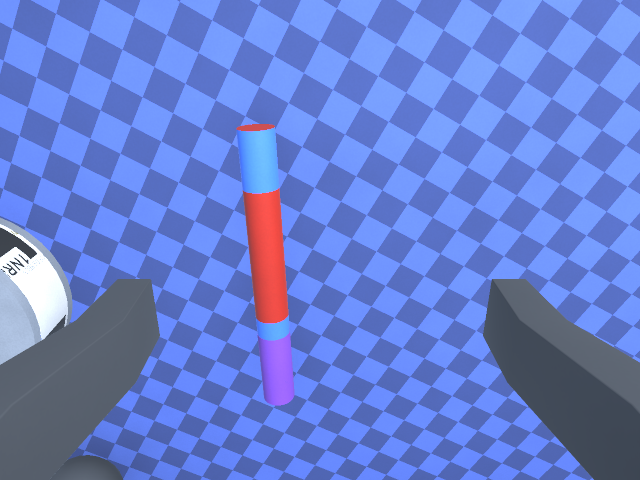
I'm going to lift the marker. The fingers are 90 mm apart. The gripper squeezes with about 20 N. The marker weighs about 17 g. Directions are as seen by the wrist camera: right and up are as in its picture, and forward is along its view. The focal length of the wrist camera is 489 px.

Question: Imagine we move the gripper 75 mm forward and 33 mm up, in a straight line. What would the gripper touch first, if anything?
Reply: Nothing

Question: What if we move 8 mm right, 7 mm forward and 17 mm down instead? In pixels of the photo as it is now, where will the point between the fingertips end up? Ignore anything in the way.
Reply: (347, 364)

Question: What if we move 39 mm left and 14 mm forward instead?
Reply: (190, 301)

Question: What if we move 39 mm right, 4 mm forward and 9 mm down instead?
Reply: (459, 339)

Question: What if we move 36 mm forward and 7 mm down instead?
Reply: (321, 314)

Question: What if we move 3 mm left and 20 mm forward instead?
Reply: (310, 299)

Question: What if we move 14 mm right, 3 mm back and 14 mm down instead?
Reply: (372, 362)

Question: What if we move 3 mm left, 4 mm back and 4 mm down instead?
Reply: (308, 325)
